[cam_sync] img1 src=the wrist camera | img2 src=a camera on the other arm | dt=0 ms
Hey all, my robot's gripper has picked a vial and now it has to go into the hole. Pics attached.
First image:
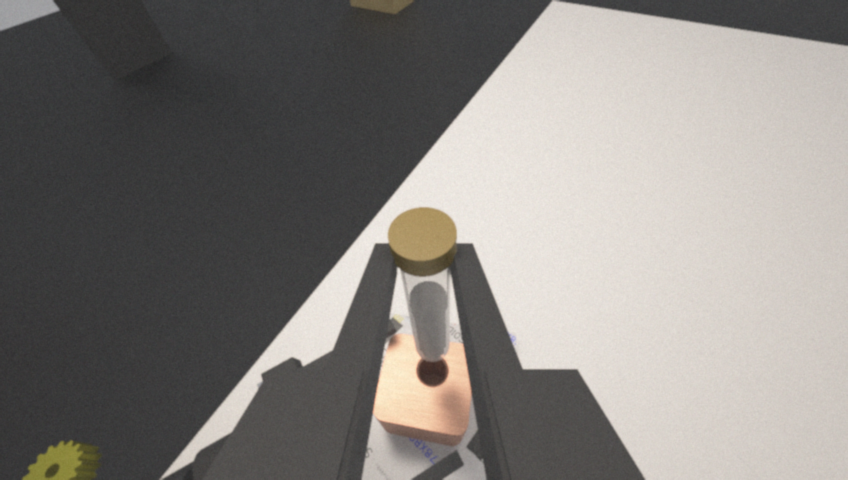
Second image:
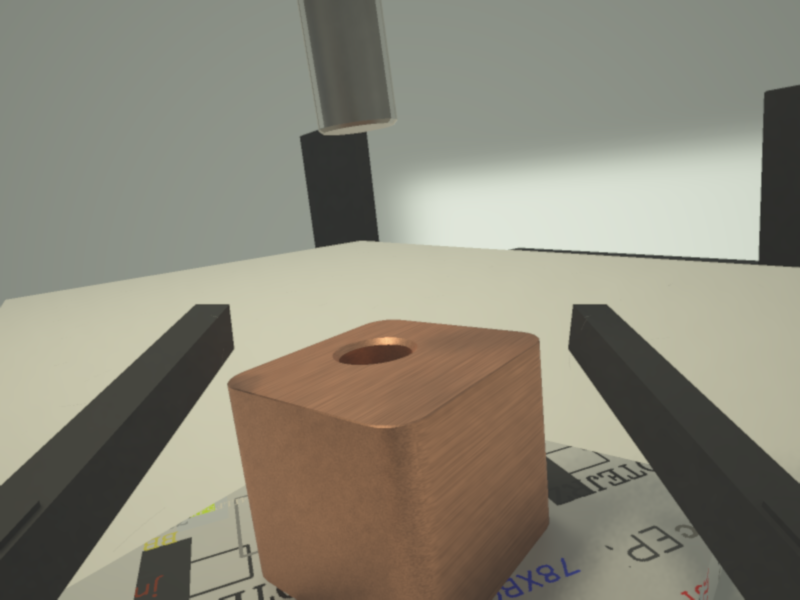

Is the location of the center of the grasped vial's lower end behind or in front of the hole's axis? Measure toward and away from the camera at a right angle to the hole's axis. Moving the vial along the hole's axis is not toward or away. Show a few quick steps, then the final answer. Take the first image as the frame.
The first image: leading end at (432, 344), hole at (432, 370)
The second image: leading end at (358, 129), hole at (375, 350)
Let g be the gap along the axis, d the offset away from the first image's camera, and s the offset to the right in the first image
s ≈ 0.3 mm
In the first image it looks 15.3 mm out along the axis: 0.28 g + 0.96 d = 15.3
In the second image it looks 62.3 mm out along the axis: 0.96 g + 0.16 d + 0.25 s = 62.3
Solving: g = 65.3 mm, d = -3.1 mm
Answer: In front
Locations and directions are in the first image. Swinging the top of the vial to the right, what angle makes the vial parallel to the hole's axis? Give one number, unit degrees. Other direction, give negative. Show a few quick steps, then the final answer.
Leading end at (432, 344)
50 mm back along its center line: (429, 309)
If it were straight, that would be at (431, 311)
The difference has a component of 2.7 px to the left
At about 1.87 px/mm, that's 2.7 / 1.87 = 1.4 mm
Its top leans asin(1.4 / 50) = 2° that way, so its leading end points to the right
Answer: +2
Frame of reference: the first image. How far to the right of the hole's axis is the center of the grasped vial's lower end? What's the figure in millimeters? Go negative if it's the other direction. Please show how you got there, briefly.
Leading end at (432, 344), hole at (432, 370)
Gap along the axis ≈ 65.6 mm
Pushed straight in, it lands at (432, 374)
Its miss has a component of 0.4 px to the right
Scale that way ≈ 1.24 px/mm
Offset = 0.4 / 1.24 = 0.3 mm
Answer: +0.3
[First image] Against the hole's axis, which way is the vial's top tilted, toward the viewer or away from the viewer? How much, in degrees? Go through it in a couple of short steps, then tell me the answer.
Leading end at (432, 344)
50 mm back along its center line: (429, 309)
If it were straight, that would be at (431, 311)
The difference has a component of 1.9 px away from the viewer
At about 1.72 px/mm, that's 1.9 / 1.72 = 1.1 mm
Its top leans asin(1.1 / 50) = 1° that way, so its leading end points toward the viewer
Answer: Away, 1 degree
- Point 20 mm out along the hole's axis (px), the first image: (432, 362)
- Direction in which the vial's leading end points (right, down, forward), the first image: [0.05, 0.62, 0.78]
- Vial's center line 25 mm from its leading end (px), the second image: (344, 34)
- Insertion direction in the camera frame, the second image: [0.11, 0.97, 0.21]
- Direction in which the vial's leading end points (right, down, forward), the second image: [0.14, 0.97, 0.22]
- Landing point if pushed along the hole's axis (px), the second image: (384, 350)
